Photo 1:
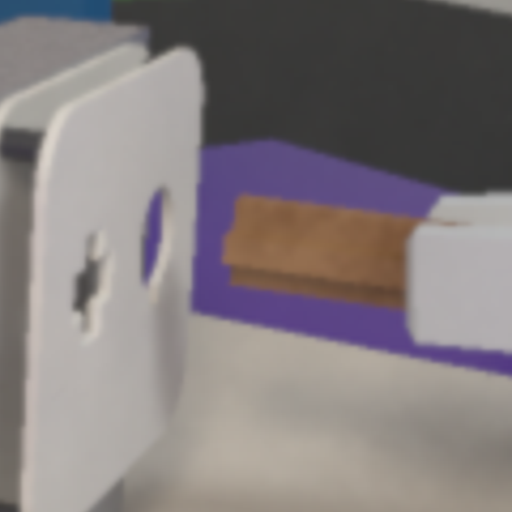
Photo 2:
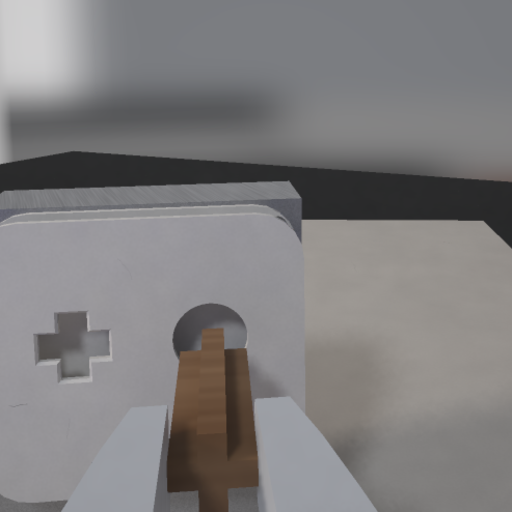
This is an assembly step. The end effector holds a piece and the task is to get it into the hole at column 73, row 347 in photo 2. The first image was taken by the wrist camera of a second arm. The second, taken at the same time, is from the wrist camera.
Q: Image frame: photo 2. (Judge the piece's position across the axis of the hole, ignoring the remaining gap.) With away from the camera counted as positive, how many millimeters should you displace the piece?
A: 9.2 mm
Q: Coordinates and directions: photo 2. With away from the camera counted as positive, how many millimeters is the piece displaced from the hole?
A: -9.2 mm
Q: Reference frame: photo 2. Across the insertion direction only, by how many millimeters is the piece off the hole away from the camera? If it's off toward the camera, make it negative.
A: -9.2 mm
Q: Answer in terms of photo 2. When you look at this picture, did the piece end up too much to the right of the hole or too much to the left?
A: right
